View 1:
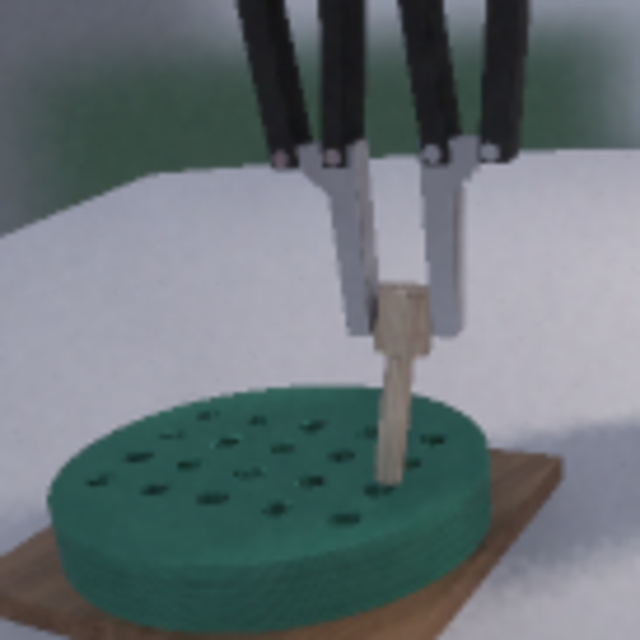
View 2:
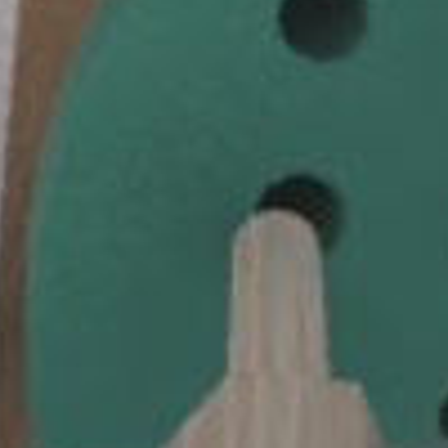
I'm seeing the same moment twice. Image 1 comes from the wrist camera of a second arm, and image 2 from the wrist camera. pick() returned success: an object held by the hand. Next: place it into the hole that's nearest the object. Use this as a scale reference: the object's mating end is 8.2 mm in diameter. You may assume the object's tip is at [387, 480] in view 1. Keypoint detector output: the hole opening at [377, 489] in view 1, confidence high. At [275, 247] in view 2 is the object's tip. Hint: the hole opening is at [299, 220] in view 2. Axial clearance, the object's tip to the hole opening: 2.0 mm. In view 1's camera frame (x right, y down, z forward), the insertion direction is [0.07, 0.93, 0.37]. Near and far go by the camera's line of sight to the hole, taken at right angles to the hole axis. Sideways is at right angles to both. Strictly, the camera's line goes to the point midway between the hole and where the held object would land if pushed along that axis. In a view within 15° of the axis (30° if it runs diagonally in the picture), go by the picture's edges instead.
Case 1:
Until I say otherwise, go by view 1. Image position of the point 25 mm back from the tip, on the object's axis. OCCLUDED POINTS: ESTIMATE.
[396, 398]
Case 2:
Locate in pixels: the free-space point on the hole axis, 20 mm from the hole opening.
[371, 424]
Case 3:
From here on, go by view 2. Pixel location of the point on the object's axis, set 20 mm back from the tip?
[277, 344]
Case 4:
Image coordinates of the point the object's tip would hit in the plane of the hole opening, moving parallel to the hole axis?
[272, 240]
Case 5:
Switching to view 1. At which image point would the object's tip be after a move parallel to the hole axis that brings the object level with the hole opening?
[388, 487]
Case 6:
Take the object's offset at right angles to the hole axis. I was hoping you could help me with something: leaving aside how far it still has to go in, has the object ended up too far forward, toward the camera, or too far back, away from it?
back
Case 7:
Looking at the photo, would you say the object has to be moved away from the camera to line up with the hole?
No
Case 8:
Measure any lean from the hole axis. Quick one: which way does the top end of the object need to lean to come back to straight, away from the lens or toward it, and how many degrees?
Toward the lens, 2°
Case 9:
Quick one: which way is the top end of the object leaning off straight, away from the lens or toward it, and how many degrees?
Away from the lens, 2°
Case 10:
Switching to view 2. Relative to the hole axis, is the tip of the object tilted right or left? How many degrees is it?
10 deg right
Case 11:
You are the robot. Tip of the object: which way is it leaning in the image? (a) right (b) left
a
